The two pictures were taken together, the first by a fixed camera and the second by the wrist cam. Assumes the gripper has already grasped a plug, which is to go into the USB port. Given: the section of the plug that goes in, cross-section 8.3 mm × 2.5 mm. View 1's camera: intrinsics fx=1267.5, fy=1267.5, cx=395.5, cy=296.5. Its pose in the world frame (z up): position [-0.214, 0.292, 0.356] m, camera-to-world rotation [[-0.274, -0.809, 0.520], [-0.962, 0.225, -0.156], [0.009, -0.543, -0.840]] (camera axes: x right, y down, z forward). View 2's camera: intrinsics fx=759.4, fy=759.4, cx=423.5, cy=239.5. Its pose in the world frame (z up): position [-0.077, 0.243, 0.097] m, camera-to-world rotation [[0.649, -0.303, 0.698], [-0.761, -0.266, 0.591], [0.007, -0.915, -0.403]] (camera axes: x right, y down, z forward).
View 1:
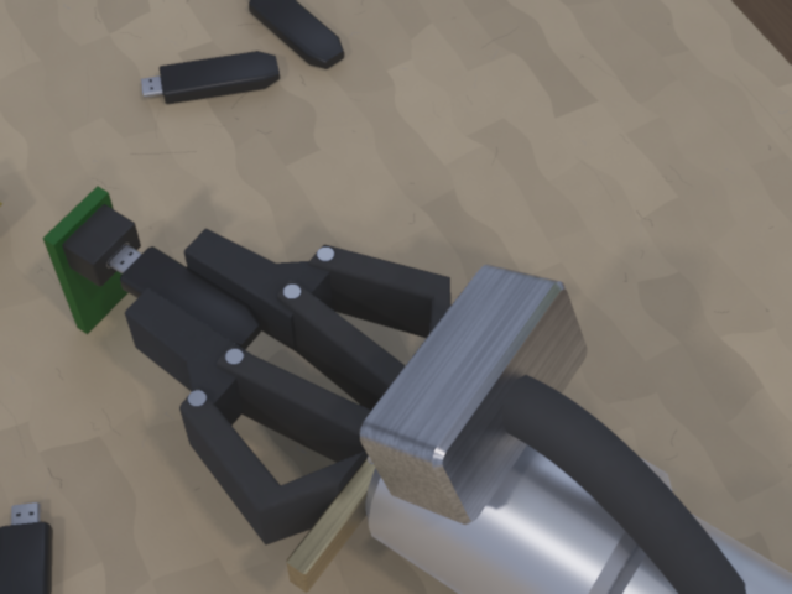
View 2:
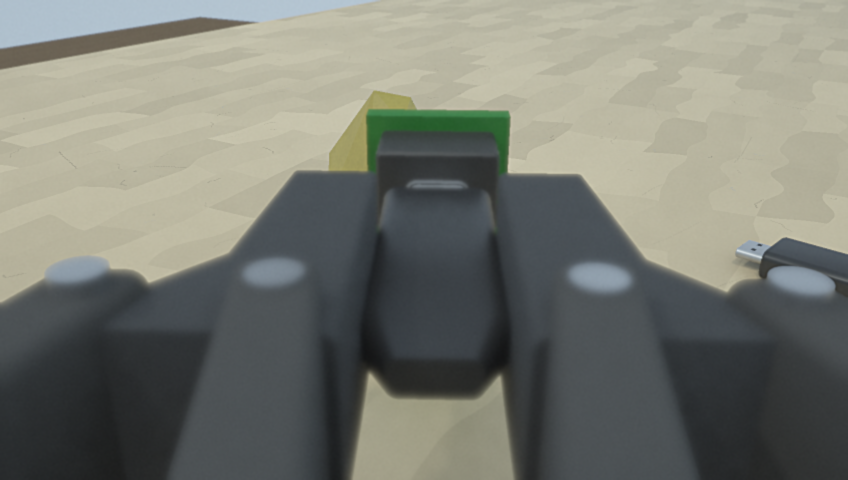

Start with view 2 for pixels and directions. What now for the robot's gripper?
It's lined up and straight, so guide it straight in.
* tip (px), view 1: (118, 255)
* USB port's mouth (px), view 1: (118, 255)
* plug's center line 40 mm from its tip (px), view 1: (227, 324)
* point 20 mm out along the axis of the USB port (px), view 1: (171, 289)
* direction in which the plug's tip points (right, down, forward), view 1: [-0.82, -0.48, 0.30]
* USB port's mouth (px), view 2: (437, 192)
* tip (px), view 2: (437, 192)
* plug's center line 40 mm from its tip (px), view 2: (435, 332)
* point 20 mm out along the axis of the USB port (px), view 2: (436, 248)
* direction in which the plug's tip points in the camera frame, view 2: [0.02, -0.40, 0.91]
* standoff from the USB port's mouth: 0 mm
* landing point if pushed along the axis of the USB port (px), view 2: (437, 192)
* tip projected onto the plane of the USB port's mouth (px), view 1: (118, 254)
